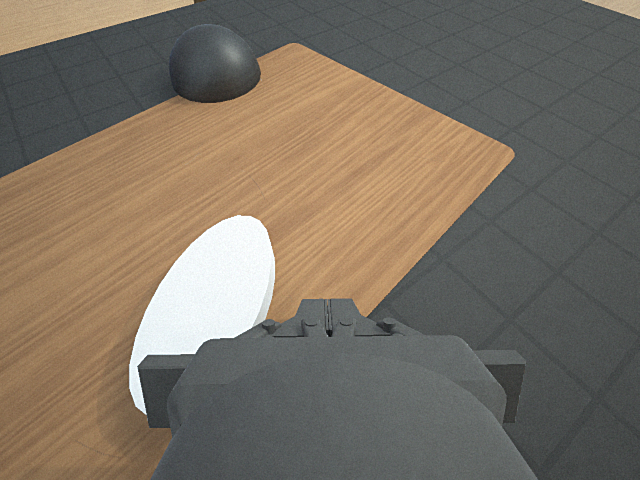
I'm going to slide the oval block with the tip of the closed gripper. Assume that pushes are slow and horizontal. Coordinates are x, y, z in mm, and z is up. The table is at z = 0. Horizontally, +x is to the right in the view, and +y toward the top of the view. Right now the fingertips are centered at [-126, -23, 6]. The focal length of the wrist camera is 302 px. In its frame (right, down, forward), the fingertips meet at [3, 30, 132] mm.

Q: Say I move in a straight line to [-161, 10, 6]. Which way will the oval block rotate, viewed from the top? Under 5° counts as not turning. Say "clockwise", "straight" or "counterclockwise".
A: counterclockwise
